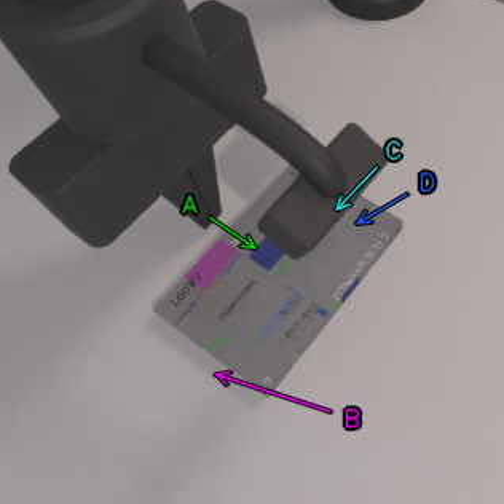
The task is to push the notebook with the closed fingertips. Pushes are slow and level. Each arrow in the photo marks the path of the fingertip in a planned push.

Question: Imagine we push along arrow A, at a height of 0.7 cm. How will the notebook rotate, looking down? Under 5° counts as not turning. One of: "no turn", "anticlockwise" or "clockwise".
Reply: no turn
